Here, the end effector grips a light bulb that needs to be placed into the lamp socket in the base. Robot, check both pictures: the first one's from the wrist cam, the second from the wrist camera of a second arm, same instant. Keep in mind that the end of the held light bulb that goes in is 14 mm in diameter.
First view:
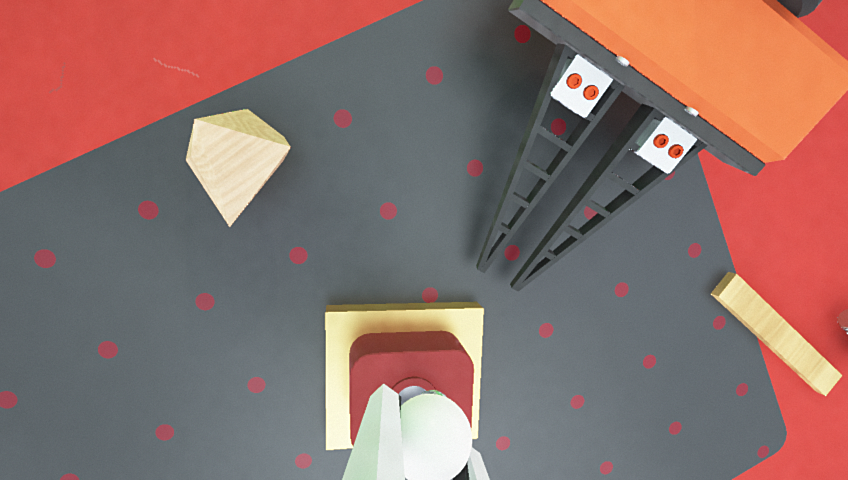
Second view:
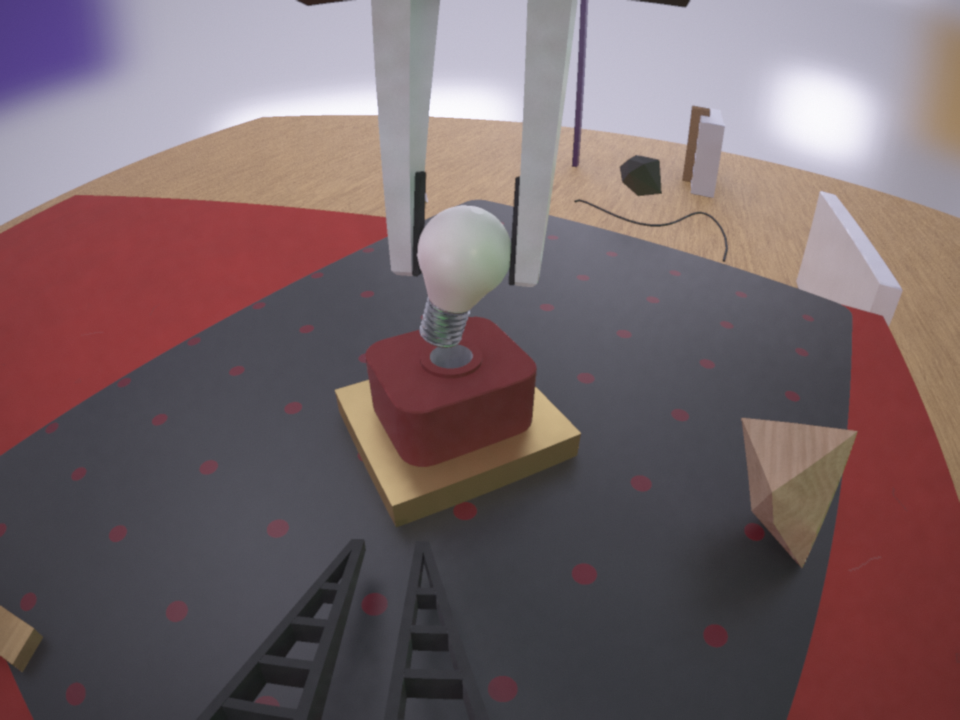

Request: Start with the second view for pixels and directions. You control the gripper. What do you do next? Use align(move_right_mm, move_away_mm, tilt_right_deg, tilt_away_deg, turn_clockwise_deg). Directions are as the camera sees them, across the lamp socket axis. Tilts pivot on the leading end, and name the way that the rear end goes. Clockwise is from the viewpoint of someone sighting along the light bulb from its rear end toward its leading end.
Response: align(3.5, 6.2, -15, 4, 0)
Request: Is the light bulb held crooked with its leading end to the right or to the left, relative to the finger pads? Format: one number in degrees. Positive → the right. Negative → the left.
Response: -15.9
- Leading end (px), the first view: (432, 407)
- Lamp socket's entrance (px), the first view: (412, 402)
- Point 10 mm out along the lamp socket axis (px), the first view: (416, 415)
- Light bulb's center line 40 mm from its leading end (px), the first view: (428, 450)
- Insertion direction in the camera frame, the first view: [-0.18, -0.16, 0.97]
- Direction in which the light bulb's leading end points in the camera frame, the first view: [0.04, 0.01, 1.00]
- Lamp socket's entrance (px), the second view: (451, 355)
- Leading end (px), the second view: (439, 335)
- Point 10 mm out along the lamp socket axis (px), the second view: (450, 331)
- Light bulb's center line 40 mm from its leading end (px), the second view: (473, 223)
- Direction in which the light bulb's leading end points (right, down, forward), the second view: [-0.27, 0.76, 0.59]
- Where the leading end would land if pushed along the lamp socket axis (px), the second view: (441, 366)
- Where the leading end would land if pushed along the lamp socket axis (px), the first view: (426, 392)
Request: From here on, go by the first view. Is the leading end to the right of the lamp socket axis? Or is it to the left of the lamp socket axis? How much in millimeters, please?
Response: Right, 6.7 mm
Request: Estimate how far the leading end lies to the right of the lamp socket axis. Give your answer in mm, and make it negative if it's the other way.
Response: +6.7
